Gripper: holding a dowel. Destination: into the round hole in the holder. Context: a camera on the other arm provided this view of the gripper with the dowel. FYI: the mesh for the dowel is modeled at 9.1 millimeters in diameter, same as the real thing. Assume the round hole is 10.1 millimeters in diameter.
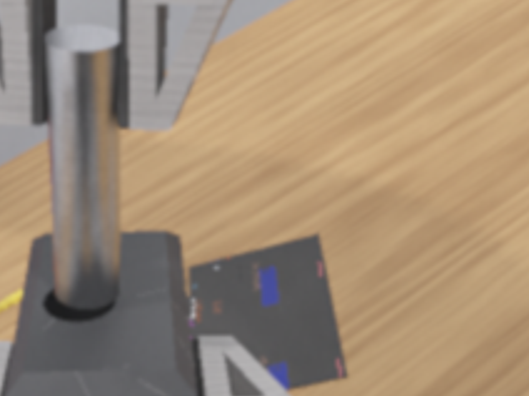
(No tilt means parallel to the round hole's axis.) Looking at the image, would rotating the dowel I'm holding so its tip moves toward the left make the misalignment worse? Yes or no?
Yes
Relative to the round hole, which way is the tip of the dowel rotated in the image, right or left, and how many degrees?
Left, 2 degrees
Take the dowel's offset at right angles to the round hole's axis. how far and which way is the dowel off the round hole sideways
1.3 mm right
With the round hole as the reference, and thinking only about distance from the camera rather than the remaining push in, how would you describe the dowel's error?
Further from the camera than the target
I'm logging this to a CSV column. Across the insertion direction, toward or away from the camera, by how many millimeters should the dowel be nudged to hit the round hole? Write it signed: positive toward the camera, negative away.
1.0
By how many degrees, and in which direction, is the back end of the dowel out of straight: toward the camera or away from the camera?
3°, toward the camera
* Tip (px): (87, 289)
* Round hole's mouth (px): (79, 301)
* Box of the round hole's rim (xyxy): [42, 281, 115, 322]
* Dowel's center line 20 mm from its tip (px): (85, 161)
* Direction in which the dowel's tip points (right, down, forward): [0.00, 0.87, 0.49]
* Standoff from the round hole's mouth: 1.2 mm
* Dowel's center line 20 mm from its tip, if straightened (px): (80, 158)
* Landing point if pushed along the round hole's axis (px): (88, 296)
